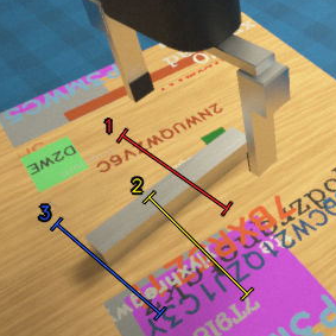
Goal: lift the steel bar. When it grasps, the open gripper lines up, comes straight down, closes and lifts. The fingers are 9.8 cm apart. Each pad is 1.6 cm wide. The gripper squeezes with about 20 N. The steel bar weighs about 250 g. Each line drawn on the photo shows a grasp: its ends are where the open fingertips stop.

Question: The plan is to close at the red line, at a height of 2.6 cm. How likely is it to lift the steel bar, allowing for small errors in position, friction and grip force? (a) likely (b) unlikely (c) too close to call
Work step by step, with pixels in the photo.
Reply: Open fingertips: [122, 135] and [226, 208]
Way in: clear.
Between the pads: nothing. They close 1.1 cm short of it.
Answer: b
